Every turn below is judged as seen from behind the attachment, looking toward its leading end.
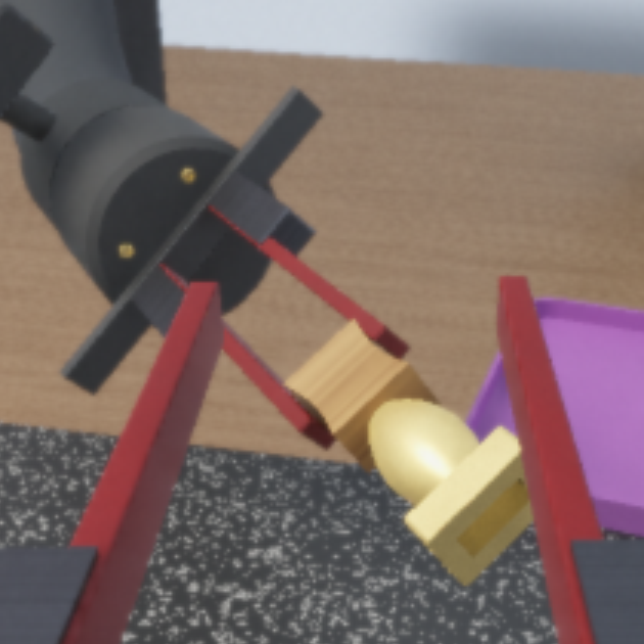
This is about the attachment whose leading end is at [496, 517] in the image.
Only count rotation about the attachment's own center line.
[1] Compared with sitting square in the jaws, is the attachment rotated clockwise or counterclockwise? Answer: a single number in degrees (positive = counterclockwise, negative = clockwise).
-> 10
